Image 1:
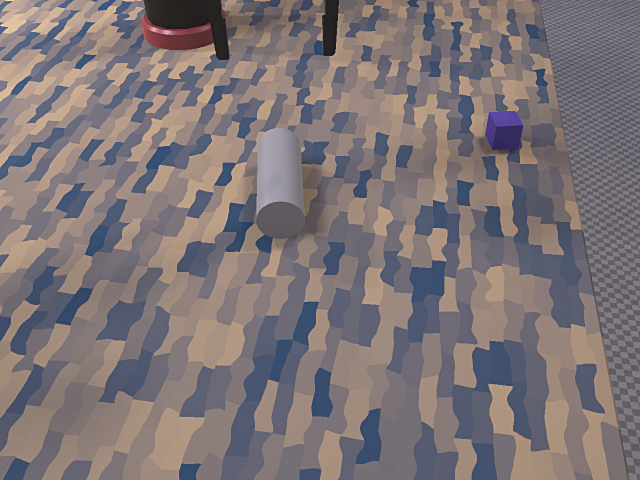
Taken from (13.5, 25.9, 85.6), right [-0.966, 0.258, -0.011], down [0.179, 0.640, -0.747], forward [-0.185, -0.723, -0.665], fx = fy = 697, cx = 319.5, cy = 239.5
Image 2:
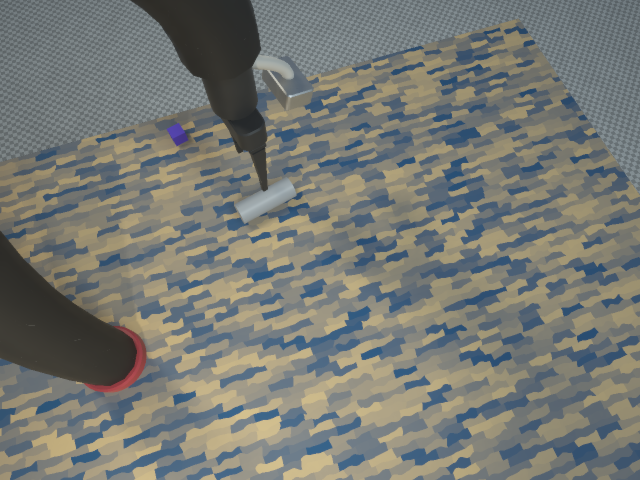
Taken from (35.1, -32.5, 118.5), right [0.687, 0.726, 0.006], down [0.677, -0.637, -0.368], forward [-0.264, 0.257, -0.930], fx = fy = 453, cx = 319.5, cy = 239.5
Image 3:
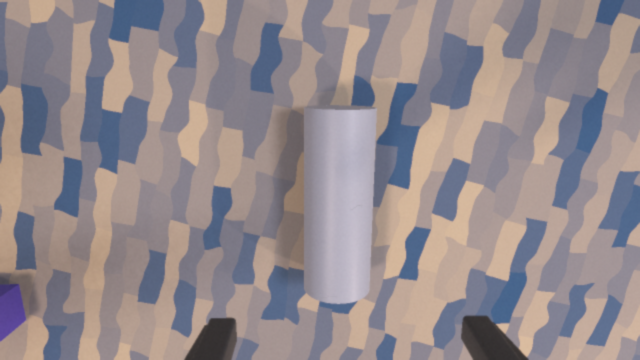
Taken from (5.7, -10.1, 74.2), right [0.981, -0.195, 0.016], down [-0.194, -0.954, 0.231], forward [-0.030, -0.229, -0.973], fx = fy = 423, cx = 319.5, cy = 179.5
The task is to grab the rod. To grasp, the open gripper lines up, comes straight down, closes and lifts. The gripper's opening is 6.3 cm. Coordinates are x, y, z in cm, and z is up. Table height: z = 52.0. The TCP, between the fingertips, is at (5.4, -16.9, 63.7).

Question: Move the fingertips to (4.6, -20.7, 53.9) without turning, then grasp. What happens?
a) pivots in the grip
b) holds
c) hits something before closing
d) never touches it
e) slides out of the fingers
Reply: b
